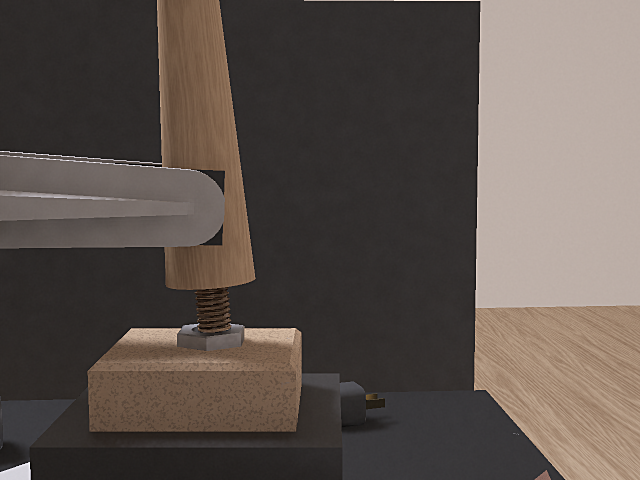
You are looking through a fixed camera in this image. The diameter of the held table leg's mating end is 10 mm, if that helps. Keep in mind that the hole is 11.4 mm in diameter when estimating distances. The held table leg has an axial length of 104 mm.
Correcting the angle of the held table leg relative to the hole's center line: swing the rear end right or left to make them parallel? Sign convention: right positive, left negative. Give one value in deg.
4

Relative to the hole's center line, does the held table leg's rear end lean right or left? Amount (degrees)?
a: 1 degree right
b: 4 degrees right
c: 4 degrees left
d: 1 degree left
c

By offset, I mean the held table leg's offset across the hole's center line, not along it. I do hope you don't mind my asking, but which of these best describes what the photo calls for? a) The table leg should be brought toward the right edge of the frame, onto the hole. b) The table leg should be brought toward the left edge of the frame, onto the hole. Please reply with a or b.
b

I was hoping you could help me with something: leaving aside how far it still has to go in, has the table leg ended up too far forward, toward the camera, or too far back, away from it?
forward

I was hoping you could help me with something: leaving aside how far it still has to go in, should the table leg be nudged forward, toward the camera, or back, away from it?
back
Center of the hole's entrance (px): [211, 328]
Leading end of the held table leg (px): [214, 328]
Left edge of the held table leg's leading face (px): [197, 330]
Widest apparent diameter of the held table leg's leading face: 34 px
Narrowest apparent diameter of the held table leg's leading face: 7 px
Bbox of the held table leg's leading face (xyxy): [197, 325, 231, 332]
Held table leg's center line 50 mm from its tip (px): [200, 154]
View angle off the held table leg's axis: 78 degrees
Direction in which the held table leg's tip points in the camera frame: [0.07, 0.99, 0.12]
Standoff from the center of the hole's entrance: 0.4 mm
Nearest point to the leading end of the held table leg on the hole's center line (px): [211, 327]
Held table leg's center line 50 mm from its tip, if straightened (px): [211, 154]
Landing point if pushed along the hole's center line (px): [214, 330]
